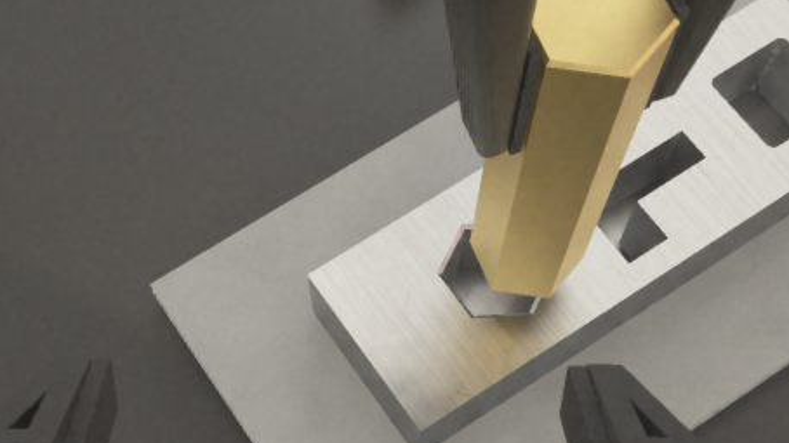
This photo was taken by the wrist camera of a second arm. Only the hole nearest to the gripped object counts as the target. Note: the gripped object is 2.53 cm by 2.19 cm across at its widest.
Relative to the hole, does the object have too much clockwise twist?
Yes.
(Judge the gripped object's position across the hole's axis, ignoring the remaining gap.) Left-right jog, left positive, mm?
5 mm
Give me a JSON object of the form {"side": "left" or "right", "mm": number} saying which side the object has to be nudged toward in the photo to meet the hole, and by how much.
{"side": "left", "mm": 5}
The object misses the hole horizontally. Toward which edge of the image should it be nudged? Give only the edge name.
left
